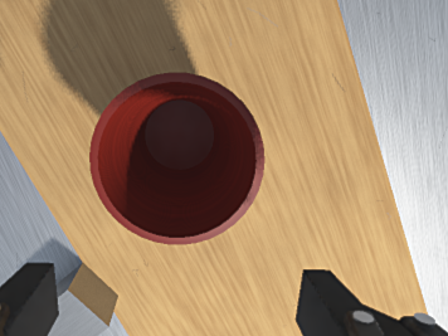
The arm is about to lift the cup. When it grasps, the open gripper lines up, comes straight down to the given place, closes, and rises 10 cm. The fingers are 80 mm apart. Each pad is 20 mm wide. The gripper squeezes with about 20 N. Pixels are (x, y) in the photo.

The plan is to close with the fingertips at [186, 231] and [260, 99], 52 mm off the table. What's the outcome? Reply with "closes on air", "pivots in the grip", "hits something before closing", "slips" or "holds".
holds
